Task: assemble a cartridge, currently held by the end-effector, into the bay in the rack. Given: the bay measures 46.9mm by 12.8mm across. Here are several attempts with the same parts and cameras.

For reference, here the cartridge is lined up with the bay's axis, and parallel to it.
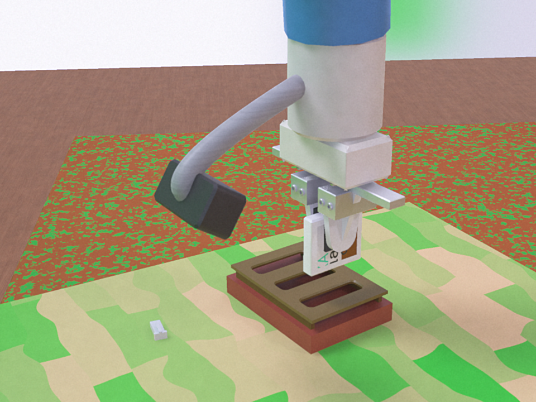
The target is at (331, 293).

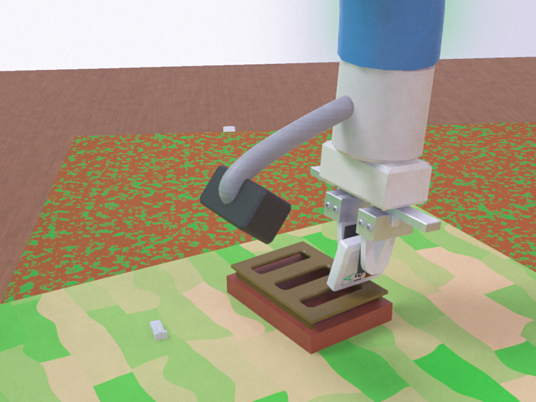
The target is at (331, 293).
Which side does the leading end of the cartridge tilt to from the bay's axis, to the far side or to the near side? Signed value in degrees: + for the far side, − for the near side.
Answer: 12
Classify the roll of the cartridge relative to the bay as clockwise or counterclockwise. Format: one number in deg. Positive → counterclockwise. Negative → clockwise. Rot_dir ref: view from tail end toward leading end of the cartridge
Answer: -2
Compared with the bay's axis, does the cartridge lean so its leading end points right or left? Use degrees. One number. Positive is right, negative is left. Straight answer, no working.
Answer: -12
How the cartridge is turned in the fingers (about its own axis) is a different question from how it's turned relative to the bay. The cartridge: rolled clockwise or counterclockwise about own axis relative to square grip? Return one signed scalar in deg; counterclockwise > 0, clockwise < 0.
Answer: 0
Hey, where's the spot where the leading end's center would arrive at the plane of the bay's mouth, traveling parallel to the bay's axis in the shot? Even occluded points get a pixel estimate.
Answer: (354, 283)

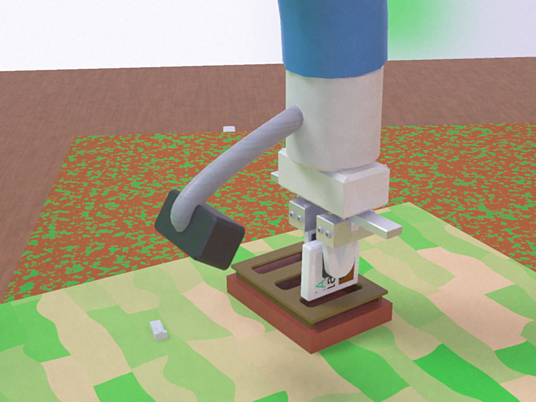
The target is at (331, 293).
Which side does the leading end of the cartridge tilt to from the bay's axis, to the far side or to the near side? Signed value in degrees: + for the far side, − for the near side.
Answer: 2
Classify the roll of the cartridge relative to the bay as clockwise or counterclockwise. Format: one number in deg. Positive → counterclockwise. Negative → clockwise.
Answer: 0
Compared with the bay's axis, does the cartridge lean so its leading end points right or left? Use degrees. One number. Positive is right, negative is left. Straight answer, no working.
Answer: -2
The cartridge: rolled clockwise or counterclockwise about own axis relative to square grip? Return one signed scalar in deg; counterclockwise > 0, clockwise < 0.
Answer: 0
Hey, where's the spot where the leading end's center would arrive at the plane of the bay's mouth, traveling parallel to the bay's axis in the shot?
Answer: (329, 293)
